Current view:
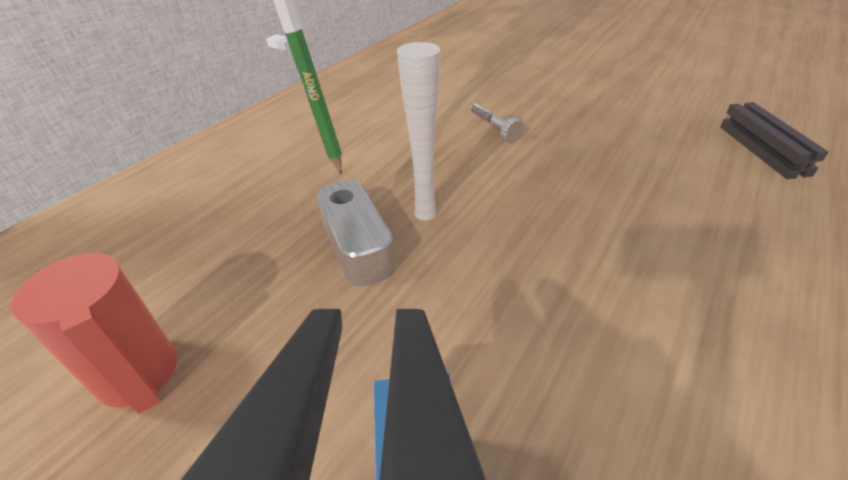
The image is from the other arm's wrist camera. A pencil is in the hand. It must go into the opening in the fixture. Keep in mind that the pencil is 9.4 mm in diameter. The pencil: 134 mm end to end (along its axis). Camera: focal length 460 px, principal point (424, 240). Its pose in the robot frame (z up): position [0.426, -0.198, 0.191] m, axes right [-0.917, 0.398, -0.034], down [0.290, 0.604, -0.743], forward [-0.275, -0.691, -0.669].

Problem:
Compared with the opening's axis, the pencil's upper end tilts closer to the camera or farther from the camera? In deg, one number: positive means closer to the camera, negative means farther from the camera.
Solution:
-5

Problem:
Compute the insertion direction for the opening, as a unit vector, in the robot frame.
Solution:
[0.00, 0.00, -1.00]

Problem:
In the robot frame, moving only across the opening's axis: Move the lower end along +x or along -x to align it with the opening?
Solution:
+x

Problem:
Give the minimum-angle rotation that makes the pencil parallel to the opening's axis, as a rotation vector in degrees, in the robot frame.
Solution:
[-6, -6, 0]

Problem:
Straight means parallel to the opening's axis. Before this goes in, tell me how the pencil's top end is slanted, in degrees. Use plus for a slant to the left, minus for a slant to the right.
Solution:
+7°

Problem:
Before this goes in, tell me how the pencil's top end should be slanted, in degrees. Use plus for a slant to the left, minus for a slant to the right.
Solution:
-7°

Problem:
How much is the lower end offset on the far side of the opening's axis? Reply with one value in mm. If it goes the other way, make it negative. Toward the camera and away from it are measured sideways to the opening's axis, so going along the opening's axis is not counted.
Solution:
1

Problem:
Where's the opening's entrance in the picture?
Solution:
(341, 196)

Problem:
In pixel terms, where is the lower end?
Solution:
(341, 174)

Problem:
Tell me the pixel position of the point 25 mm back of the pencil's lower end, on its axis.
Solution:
(328, 135)

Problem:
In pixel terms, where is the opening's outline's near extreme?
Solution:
(343, 203)

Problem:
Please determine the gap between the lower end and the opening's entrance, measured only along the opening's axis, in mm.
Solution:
16

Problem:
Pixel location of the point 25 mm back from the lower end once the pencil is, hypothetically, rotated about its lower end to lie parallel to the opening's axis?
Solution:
(334, 136)

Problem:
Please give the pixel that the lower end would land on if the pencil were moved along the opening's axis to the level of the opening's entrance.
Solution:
(345, 195)

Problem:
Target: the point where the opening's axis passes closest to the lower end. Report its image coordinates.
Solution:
(337, 175)
